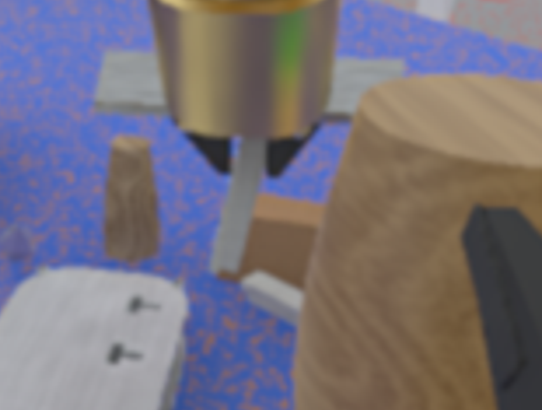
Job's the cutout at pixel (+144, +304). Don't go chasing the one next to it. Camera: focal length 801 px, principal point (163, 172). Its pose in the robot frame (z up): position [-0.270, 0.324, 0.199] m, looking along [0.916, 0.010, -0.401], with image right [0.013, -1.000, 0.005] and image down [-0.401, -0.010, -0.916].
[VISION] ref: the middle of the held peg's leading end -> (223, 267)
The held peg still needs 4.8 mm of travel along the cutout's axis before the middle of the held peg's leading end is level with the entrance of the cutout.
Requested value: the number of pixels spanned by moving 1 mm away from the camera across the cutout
1.5

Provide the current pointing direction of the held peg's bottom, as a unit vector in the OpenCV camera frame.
[-0.18, 0.88, 0.43]

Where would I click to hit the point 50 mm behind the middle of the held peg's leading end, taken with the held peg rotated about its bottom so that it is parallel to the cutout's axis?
(228, 145)

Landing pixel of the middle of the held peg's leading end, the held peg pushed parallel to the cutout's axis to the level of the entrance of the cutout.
(222, 277)

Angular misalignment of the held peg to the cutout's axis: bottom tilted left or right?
left

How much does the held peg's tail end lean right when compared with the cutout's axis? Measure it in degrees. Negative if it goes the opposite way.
+10

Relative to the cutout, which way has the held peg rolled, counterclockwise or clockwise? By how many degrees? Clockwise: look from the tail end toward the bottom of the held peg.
Hard to tell from this view: somewhere between 13° clockwise and 36° counterclockwise. I'd look again from closer, or from another side.

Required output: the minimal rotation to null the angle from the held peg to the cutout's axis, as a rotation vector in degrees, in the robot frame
[-10, 2, 0]

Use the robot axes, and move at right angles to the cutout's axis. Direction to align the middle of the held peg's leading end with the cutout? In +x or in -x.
-x

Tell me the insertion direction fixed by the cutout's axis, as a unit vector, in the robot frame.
[0.00, 0.00, -1.00]

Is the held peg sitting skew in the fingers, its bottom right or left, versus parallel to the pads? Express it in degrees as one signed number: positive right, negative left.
-11

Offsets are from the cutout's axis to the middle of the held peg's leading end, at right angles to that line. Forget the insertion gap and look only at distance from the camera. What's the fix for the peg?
Move it toward the camera.

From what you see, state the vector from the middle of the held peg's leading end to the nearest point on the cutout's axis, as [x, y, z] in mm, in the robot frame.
[-19.2, 29.6, 0.0]
